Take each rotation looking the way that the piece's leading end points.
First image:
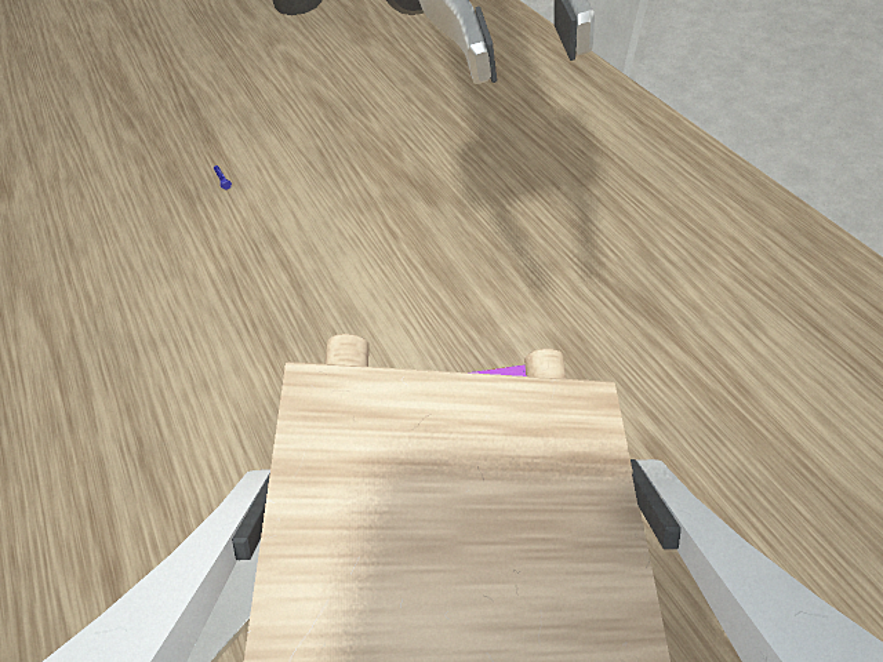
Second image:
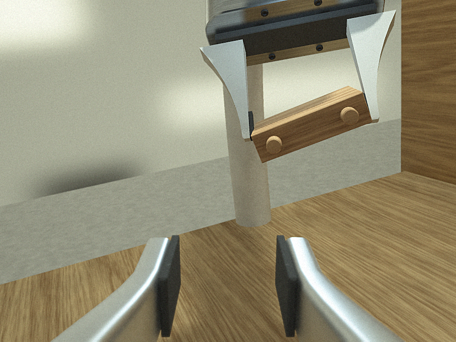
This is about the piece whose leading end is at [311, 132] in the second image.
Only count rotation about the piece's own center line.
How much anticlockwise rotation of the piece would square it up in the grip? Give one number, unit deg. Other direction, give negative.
13

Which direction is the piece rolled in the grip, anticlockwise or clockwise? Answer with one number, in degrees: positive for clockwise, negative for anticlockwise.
13
